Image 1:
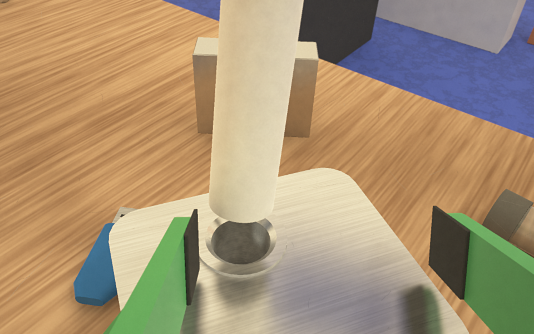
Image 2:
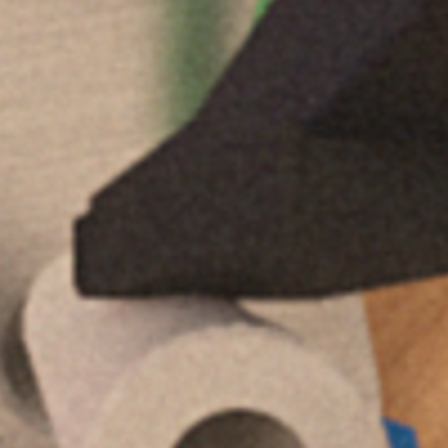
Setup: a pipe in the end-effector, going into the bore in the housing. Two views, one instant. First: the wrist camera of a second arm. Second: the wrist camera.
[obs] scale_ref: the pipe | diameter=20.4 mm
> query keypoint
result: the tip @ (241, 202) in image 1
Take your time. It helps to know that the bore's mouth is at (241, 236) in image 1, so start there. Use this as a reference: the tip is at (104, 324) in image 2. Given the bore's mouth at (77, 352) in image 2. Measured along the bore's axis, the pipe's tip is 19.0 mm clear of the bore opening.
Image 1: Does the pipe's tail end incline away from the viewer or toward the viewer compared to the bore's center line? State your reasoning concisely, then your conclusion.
If it were straight, the pipe would be seen about 45° from end-on
It's seen about 55° from end-on
Its tail end leans 55 - 45 = 10° away from the viewer, so its tip points toward the viewer
Answer: Away
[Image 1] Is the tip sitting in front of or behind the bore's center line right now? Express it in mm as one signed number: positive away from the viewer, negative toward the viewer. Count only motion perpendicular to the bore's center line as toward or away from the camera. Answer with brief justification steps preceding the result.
Tip at (241, 202), bore at (241, 236)
Gap along the axis ≈ 19.0 mm
Pushed straight in, it lands at (241, 242)
Its miss has a component of 5.9 px toward the viewer
Scale that way ≈ 2.24 px/mm
Offset = 5.9 / 2.24 = 2.6 mm
Answer: -2.6
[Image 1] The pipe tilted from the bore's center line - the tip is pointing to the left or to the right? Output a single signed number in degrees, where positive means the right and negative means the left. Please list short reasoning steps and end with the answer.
Tip at (241, 202)
50 mm back along its center line: (257, 45)
If it were straight, that would be at (241, 58)
The difference has a component of 16.0 px to the right
At about 3.96 px/mm, that's 16.0 / 3.96 = 4.0 mm
Its tail end leans asin(4.0 / 50) = 5° that way, so its tip points to the left
Answer: -5
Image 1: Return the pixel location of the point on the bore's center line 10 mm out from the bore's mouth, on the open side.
(241, 216)
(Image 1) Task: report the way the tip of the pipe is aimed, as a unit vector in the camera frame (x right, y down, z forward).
[-0.11, 0.86, 0.50]
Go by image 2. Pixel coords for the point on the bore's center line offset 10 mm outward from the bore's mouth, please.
(90, 348)
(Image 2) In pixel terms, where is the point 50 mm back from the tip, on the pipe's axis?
(144, 371)
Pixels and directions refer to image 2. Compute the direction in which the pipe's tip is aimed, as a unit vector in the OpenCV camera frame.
[-0.15, -0.17, 0.98]
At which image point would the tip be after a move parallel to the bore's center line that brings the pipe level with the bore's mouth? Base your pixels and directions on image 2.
(79, 333)
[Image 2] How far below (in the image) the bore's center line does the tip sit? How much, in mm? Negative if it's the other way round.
-2.6
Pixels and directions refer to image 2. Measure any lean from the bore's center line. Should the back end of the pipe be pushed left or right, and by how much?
Right, 6°
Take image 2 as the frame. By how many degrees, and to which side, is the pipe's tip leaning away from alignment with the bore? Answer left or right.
6 degrees, right
